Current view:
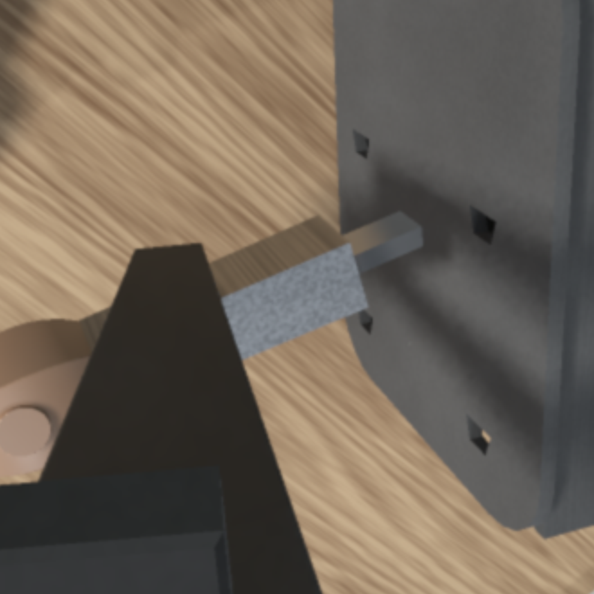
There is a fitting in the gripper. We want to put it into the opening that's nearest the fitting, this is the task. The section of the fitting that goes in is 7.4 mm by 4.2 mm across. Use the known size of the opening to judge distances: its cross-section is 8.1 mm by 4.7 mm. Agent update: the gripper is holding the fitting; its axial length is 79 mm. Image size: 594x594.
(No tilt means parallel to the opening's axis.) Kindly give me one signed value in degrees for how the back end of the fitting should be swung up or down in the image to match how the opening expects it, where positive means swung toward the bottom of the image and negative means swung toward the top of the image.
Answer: -12°
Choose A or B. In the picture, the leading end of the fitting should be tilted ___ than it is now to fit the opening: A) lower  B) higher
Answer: A
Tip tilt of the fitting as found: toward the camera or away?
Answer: As found, the tip is tilted 6° toward the camera.
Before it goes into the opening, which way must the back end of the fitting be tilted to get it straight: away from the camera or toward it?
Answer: The back end must be tilted 6° toward the camera.
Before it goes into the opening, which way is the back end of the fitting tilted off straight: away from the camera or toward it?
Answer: The back end is tilted 6° away from the camera.
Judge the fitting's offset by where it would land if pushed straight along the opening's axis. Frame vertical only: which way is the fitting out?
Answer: Toward the top
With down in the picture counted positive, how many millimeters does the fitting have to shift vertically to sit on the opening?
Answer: 1.6 mm
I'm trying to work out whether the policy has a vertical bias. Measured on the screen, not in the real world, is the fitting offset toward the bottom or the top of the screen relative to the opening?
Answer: Top
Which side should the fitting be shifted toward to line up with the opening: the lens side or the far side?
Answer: the lens side
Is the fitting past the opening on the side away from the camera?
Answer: Yes
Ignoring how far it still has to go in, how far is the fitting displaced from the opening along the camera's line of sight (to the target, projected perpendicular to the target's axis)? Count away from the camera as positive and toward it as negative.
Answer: +3.8 mm
